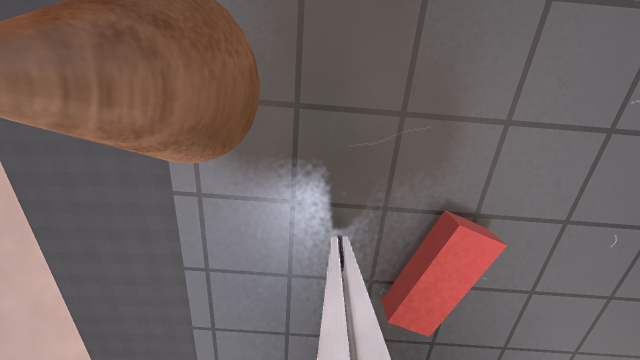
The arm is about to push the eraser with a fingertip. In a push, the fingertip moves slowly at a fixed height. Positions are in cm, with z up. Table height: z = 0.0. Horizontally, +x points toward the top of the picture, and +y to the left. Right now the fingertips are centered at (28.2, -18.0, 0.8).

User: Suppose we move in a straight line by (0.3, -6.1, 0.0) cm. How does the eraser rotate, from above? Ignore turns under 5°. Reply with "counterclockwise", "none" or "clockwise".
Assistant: clockwise

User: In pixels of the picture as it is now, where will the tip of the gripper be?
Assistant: (479, 234)

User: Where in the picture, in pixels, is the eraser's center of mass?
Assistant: (436, 276)

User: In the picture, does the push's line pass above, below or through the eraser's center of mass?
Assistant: Above it

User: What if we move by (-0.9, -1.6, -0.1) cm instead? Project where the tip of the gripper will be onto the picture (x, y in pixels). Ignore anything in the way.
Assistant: (372, 255)
